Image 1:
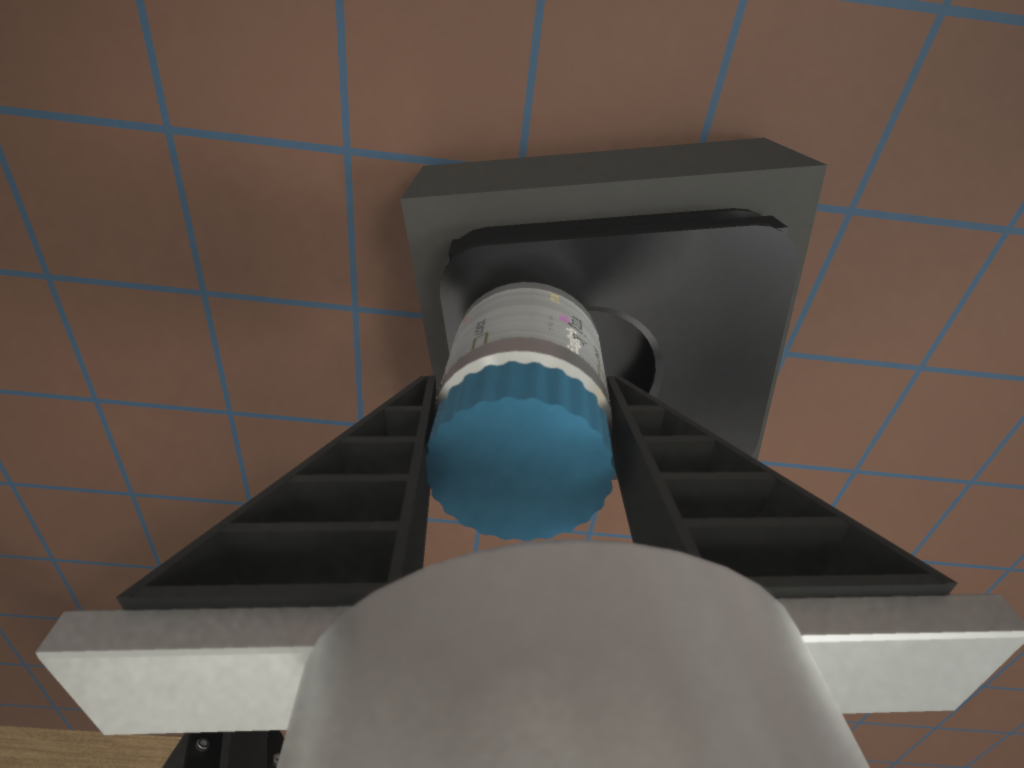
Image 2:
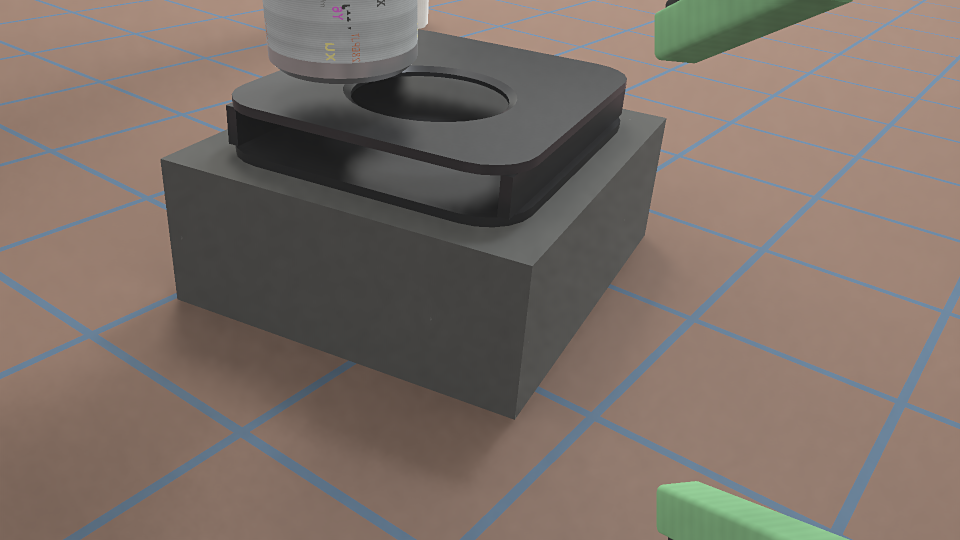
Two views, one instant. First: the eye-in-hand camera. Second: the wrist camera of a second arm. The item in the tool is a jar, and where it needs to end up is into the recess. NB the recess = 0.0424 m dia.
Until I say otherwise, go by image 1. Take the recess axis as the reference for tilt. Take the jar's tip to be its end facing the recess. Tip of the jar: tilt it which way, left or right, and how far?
3° to the left
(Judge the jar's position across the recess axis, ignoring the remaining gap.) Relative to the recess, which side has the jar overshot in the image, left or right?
Left
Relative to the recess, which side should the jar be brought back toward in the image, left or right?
Right
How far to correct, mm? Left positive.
-14.4 mm
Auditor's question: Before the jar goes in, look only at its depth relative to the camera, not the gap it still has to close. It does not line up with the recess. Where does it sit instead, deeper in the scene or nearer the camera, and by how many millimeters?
Nearer the camera, 18.1 mm
